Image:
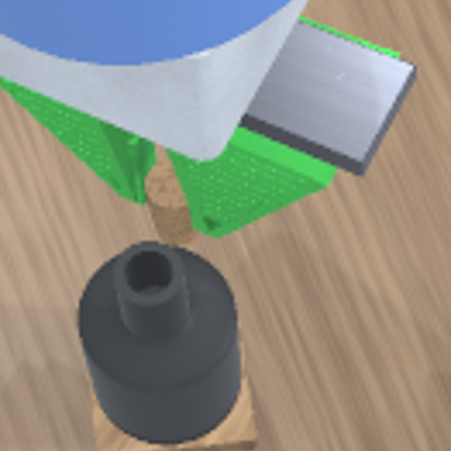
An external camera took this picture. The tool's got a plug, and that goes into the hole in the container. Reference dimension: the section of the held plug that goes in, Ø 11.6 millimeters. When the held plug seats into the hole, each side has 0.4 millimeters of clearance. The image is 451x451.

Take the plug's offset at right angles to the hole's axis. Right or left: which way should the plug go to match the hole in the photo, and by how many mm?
Left, 8.7 mm

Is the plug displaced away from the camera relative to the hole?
No

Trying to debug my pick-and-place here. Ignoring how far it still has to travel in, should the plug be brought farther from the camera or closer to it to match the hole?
Farther
